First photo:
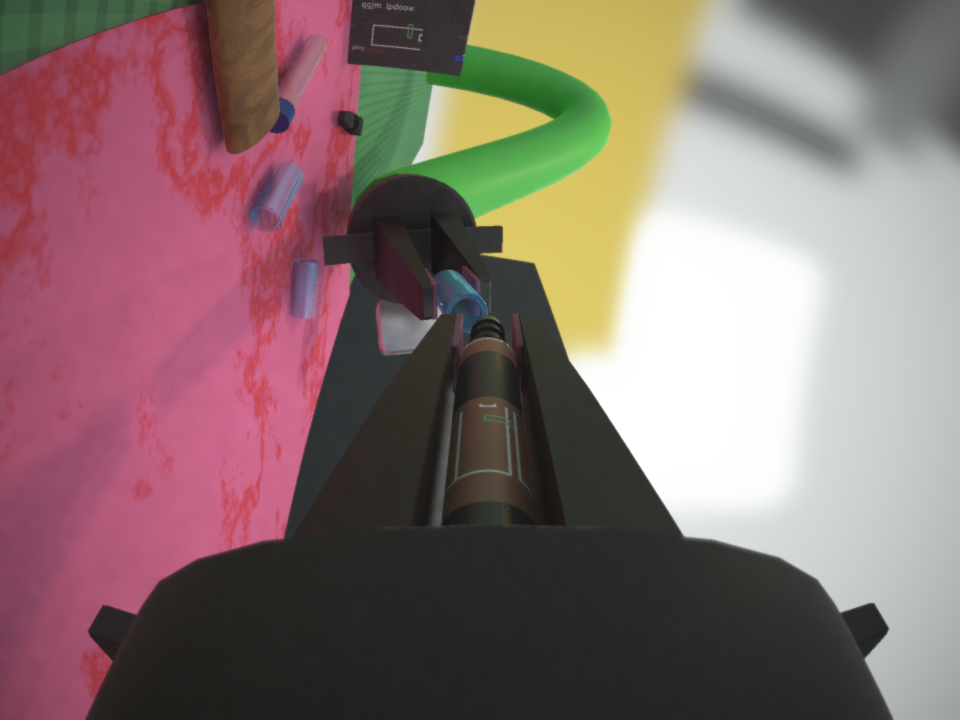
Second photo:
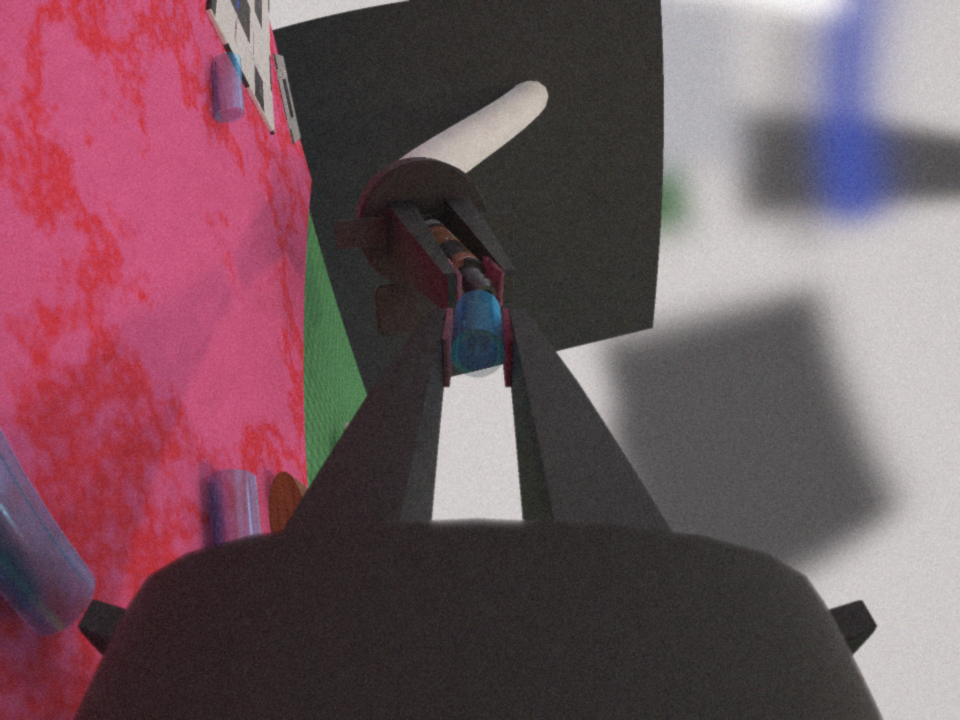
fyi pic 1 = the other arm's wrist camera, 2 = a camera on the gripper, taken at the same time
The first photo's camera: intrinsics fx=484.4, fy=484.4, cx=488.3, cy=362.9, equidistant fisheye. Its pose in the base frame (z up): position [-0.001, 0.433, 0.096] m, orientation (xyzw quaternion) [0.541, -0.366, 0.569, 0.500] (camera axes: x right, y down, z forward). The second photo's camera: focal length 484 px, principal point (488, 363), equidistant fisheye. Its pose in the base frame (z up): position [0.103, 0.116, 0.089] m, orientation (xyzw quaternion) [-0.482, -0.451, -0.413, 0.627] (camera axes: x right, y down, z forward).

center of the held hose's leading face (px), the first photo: (466, 313)
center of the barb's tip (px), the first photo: (487, 327)
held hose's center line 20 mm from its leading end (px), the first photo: (454, 296)
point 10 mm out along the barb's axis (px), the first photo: (487, 316)
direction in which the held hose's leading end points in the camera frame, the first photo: [0.28, 0.42, -0.86]
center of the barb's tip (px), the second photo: (485, 296)
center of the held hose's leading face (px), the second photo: (477, 310)
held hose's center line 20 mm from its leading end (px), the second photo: (477, 334)
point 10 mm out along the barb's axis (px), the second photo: (493, 306)
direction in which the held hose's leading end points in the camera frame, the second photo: [-0.02, -0.46, 0.89]
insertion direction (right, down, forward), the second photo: [-0.30, -0.46, 0.83]
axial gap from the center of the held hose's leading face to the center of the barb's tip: 14.7 mm
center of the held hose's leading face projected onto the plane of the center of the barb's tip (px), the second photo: (466, 295)
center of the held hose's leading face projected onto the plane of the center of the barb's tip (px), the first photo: (465, 329)
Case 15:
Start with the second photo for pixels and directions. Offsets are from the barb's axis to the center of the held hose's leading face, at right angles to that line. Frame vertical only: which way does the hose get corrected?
Toward the bottom
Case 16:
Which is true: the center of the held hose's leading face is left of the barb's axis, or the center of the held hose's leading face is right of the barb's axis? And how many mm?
7.2 mm left
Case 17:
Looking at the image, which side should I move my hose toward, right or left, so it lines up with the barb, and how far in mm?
Right, 7.2 mm
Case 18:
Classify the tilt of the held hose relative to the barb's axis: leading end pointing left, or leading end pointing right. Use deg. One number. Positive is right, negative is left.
16
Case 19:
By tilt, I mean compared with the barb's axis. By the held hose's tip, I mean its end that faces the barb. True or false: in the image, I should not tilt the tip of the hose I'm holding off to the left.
False
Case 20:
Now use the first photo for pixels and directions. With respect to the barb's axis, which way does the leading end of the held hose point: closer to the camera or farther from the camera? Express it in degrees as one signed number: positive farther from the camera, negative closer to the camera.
-2
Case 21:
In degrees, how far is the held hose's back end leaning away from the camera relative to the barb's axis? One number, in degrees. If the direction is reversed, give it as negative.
2
